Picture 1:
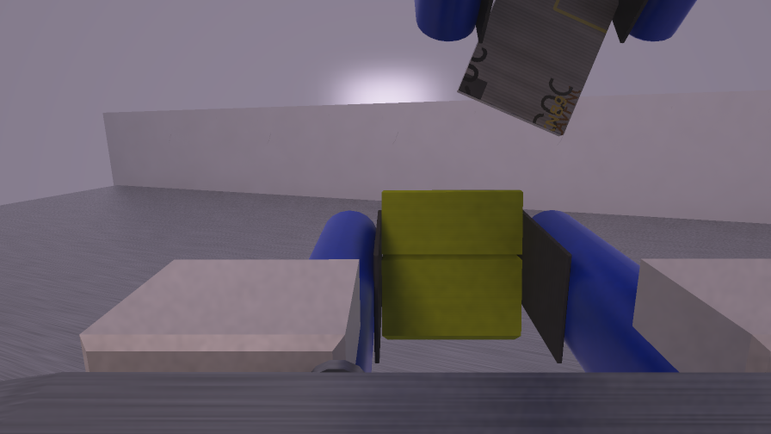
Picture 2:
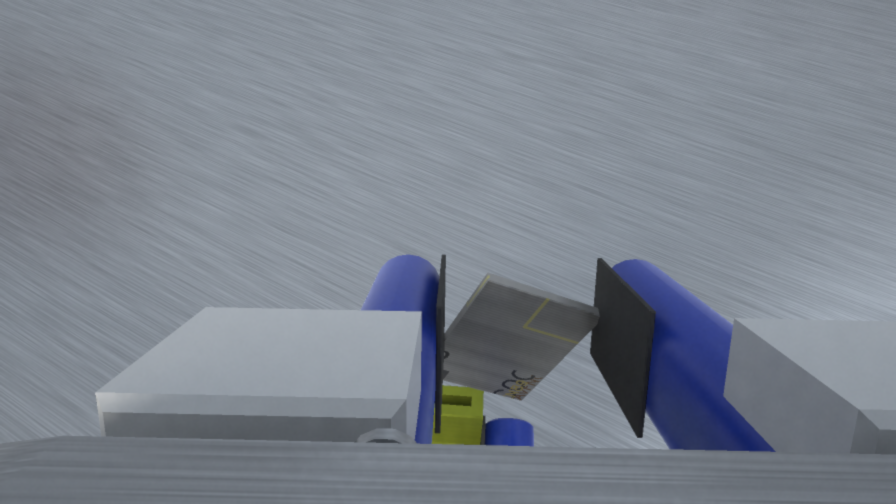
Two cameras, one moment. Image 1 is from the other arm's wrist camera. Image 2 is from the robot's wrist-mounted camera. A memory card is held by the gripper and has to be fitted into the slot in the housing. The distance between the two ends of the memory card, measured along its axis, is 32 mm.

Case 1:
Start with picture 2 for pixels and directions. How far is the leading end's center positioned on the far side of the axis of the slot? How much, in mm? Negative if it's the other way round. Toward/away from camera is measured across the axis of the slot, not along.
-5.8
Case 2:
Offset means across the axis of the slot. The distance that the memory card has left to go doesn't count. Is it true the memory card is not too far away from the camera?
Yes
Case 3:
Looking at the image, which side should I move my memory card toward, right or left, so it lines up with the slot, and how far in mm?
Left, 11.5 mm
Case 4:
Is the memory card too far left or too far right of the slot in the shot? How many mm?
Right, 11.5 mm
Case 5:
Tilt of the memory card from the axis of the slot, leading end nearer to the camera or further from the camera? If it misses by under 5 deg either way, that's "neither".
neither
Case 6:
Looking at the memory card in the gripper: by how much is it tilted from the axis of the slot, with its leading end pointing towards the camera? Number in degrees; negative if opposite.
1
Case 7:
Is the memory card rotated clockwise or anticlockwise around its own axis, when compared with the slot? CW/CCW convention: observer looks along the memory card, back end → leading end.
anticlockwise
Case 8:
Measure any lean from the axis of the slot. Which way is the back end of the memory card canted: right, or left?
It's canted right.
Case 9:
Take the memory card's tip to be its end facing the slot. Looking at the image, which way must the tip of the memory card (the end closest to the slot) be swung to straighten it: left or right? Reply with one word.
right
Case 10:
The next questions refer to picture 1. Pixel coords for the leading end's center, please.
(509, 113)
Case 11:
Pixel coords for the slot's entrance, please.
(449, 190)
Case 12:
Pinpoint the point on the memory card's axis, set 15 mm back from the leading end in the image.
(537, 47)
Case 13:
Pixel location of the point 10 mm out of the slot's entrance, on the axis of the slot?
(450, 144)
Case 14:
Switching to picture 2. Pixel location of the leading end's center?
(471, 384)
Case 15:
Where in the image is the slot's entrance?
(421, 397)
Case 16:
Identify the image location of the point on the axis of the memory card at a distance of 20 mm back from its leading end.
(516, 332)
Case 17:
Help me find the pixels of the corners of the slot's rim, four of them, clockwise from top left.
(372, 389), (471, 396), (471, 406), (370, 399)
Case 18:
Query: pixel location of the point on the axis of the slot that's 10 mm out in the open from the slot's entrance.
(420, 375)
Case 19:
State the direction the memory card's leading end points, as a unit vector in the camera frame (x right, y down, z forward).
[-0.40, 0.65, 0.64]
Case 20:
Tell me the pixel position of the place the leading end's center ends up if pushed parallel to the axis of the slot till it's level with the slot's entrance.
(468, 420)
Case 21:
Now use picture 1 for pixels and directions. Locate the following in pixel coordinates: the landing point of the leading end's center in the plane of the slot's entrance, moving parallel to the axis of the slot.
(508, 190)
